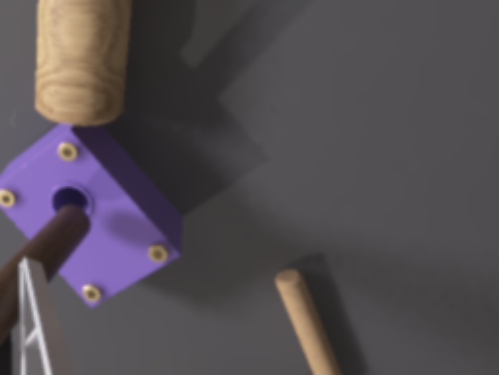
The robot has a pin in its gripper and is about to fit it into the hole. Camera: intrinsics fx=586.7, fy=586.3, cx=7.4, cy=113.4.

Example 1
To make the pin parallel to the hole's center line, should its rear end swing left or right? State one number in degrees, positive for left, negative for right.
-10
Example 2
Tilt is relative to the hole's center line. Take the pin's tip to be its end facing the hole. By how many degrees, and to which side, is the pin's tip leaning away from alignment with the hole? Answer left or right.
10 degrees, right
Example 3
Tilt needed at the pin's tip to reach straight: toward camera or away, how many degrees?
Toward, 2°
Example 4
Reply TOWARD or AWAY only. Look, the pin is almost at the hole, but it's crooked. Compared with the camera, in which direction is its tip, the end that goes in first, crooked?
AWAY
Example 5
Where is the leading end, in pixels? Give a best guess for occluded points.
[73, 222]
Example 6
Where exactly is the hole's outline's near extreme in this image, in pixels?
[76, 188]
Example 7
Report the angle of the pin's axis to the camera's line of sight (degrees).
30 deg
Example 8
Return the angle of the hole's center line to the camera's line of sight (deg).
30 deg
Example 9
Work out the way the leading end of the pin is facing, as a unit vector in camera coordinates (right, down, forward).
[0.43, -0.21, 0.88]
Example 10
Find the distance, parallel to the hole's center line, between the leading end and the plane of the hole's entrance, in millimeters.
9.0 mm
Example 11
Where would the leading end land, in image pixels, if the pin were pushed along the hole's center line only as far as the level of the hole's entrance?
[78, 210]
